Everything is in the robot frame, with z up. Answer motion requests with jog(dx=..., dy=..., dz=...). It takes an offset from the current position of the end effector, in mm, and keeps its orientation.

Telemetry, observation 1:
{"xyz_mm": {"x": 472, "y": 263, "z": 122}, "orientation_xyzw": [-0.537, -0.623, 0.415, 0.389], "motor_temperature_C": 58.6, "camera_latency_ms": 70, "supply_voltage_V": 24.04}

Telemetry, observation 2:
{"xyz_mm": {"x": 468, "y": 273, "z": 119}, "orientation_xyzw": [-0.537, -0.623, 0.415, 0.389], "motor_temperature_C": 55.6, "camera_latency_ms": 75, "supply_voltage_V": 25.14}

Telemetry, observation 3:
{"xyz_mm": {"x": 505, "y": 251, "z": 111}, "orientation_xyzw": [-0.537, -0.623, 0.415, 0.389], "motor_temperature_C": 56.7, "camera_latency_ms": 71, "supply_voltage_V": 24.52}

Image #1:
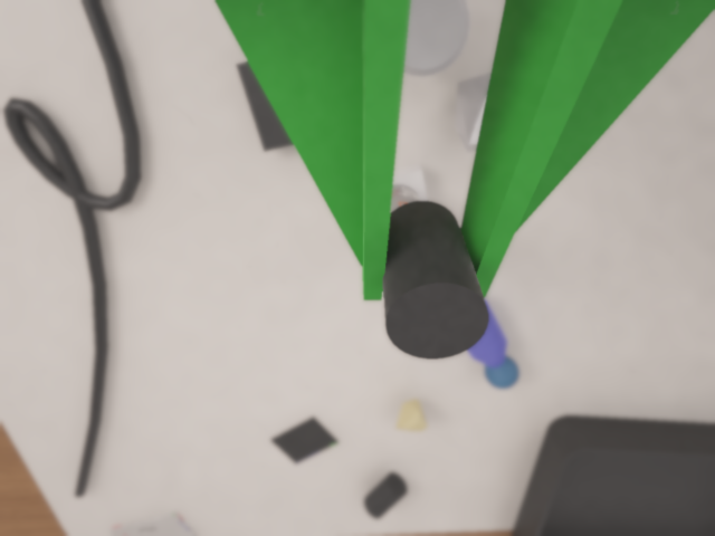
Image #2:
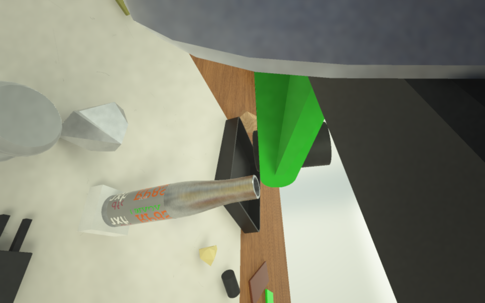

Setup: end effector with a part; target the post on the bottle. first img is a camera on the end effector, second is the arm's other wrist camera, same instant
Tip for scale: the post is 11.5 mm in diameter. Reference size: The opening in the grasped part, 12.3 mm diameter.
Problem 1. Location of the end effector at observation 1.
{"x": 472, "y": 263, "z": 122}
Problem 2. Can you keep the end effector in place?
jog(dx=0, dy=0, dz=0)
